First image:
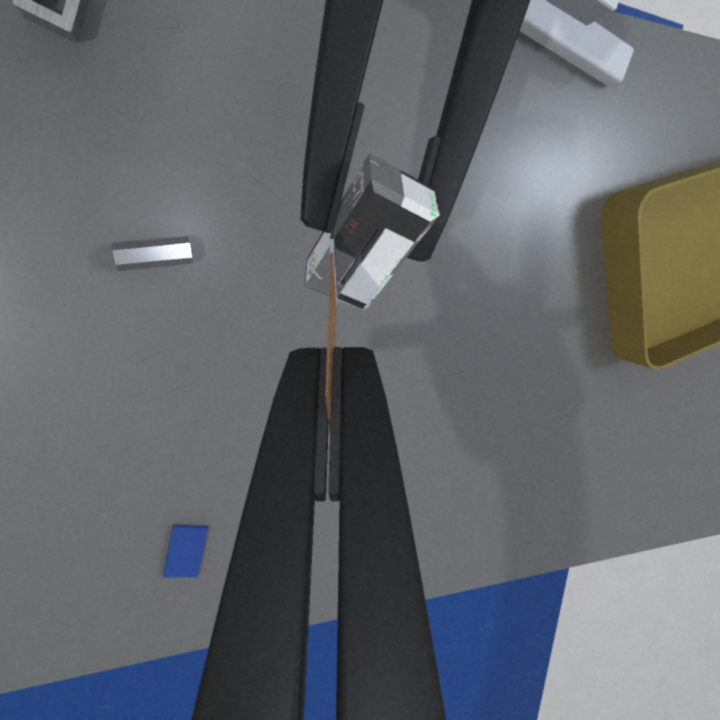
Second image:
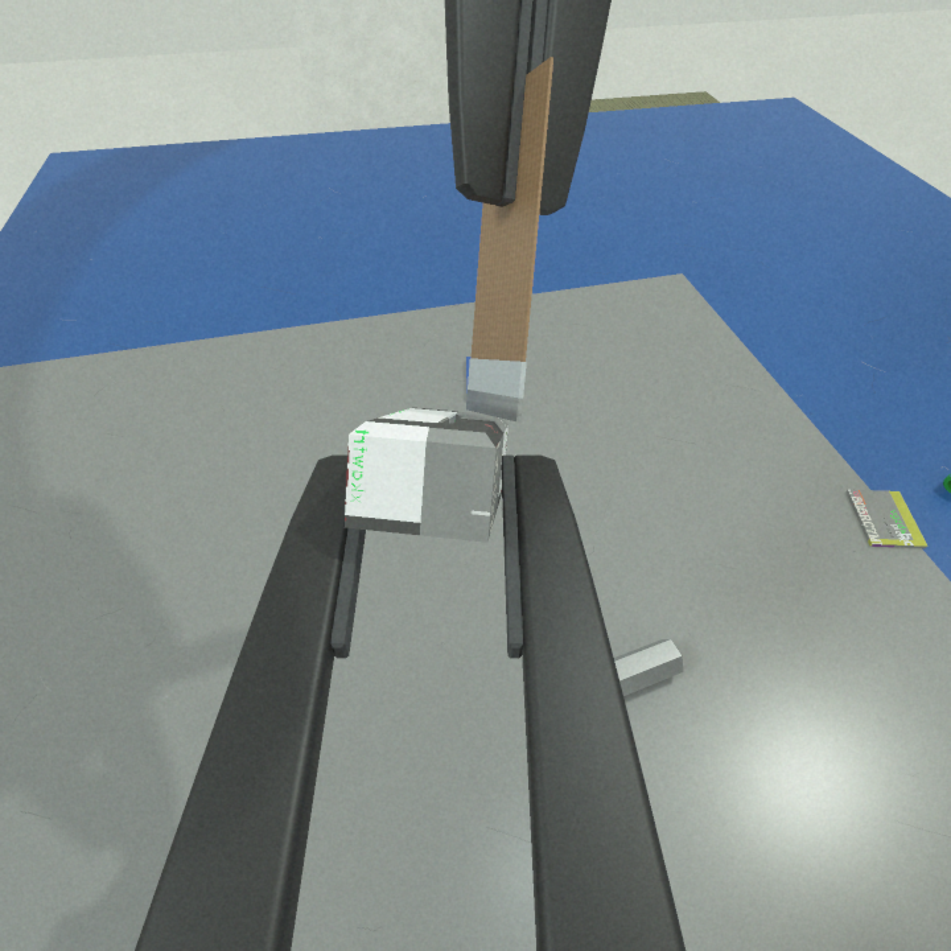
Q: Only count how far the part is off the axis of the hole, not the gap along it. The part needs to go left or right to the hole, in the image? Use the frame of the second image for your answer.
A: Left
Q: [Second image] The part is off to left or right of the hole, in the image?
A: Right
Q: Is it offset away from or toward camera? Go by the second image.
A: Away
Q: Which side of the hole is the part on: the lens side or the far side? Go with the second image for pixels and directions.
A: the far side
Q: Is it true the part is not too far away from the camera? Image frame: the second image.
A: No
